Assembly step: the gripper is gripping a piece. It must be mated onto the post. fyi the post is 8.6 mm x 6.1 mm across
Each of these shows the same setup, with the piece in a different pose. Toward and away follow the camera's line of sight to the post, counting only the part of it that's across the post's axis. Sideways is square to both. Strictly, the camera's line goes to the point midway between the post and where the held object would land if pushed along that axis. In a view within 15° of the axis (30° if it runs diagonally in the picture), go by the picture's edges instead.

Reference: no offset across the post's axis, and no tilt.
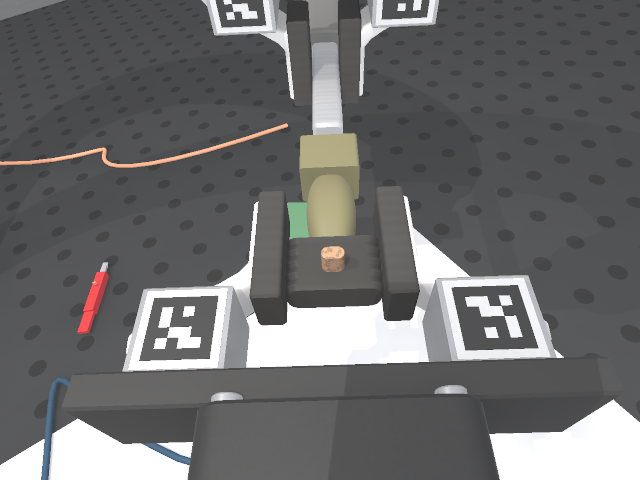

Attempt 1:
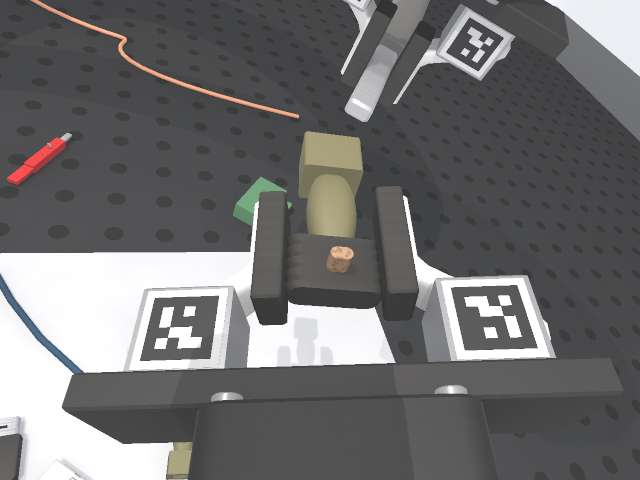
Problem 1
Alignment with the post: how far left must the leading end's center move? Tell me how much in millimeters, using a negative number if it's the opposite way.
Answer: -2.5

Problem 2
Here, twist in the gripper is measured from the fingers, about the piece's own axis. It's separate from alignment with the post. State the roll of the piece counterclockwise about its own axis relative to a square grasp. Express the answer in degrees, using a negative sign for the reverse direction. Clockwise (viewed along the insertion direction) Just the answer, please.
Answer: -12

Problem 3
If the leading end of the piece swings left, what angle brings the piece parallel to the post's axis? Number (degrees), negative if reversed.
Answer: -20
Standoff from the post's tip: 28.5 mm

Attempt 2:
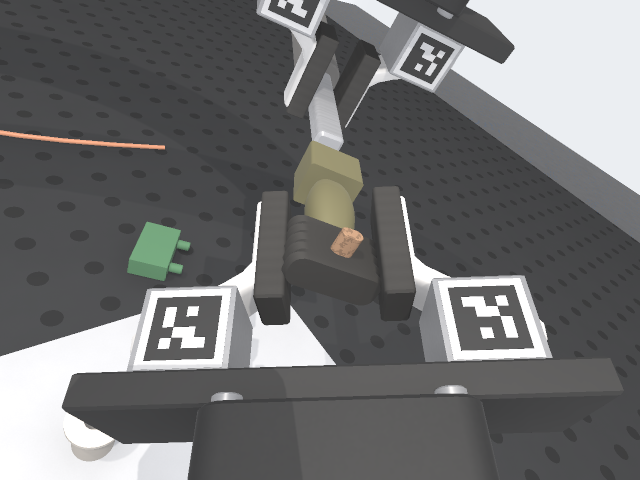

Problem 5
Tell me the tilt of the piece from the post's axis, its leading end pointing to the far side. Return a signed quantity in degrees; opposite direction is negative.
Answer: 7

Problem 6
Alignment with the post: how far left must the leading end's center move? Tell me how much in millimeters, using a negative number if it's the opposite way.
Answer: -1.5

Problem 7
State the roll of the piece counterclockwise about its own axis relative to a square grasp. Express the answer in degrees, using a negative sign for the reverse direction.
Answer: -28

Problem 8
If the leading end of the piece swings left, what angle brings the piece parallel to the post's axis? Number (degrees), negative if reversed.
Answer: 2
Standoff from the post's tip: 10.6 mm

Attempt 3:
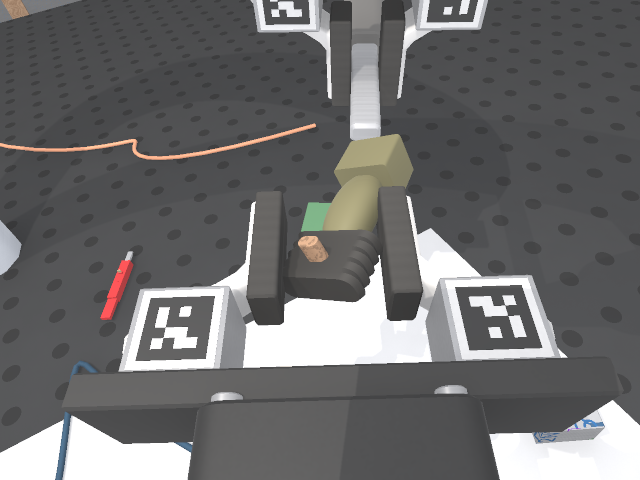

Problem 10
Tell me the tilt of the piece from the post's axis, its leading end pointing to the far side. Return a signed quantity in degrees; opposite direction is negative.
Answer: 3

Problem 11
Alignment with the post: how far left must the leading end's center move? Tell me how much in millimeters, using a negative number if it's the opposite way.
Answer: 4.4

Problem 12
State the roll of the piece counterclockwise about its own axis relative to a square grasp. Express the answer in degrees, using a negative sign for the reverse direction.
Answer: 25

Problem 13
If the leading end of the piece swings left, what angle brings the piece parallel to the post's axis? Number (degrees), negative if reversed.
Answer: 19
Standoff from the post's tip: 8.1 mm

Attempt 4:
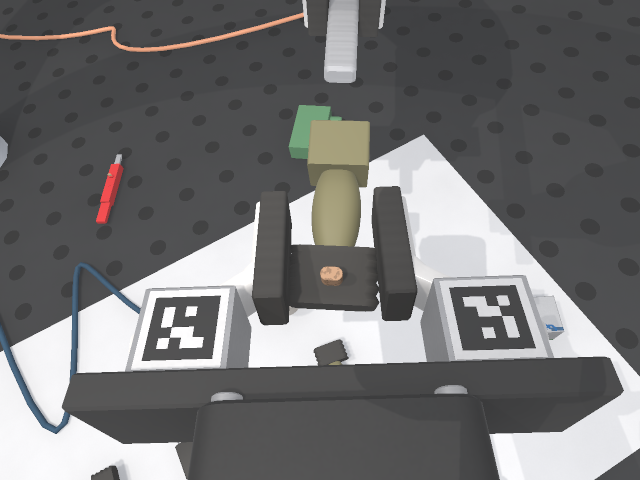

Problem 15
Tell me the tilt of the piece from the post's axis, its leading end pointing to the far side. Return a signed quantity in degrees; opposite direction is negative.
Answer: -4

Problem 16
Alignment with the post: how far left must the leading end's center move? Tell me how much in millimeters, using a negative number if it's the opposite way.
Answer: 1.0

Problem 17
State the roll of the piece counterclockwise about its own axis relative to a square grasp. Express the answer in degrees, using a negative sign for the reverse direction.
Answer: 1
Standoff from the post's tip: 16.1 mm

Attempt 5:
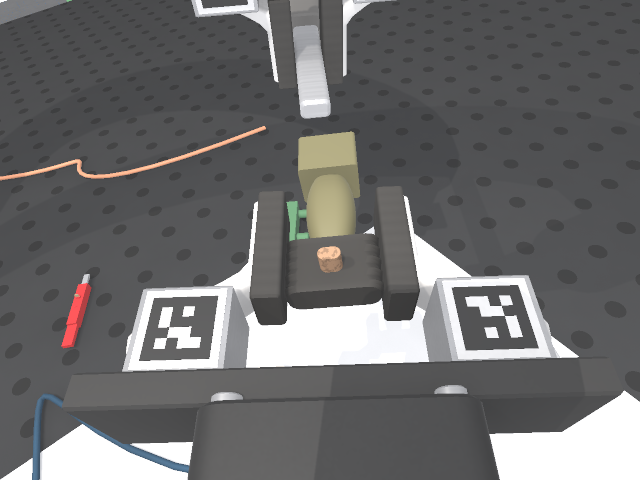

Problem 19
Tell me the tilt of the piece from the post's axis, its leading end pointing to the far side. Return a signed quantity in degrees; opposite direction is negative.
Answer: 0

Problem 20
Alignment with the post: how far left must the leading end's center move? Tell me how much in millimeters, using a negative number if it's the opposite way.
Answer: 2.0

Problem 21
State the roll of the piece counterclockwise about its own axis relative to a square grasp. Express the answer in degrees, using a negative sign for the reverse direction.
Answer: 5

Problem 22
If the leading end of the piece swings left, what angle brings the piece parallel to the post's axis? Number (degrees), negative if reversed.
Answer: 4
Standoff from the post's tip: 12.5 mm

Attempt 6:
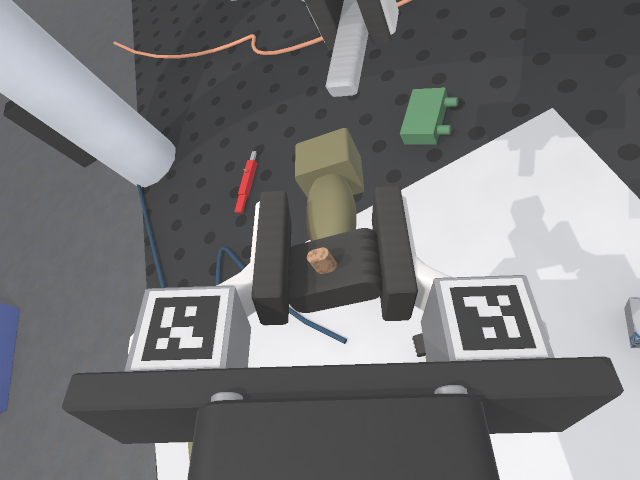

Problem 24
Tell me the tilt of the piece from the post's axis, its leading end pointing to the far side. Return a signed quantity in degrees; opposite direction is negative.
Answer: 21

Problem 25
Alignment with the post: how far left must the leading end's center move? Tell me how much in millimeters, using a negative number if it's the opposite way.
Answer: 0.0

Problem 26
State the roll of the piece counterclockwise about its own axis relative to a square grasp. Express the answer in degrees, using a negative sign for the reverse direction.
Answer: 20

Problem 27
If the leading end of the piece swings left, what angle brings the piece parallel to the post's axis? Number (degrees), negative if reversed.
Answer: -9
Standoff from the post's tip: 19.3 mm

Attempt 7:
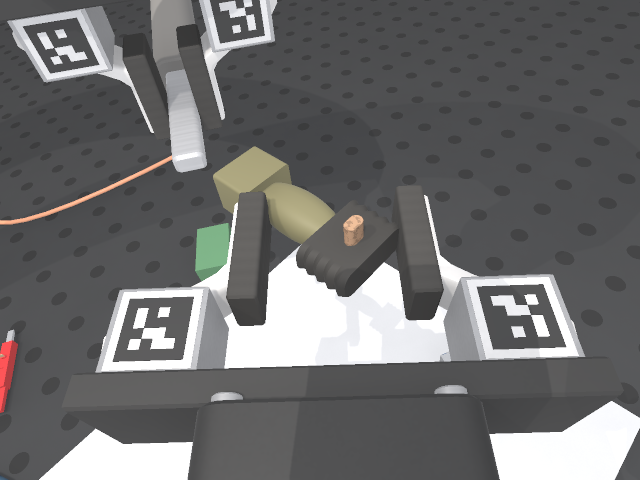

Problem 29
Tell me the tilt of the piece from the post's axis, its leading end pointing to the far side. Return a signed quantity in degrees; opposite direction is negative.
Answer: 9

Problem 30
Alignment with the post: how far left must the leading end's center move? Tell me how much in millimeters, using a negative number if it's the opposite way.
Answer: 12.2

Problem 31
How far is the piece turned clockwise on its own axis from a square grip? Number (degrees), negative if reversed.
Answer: -3

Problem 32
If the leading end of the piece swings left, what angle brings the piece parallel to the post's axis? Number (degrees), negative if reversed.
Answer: -32
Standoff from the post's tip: 8.4 mm
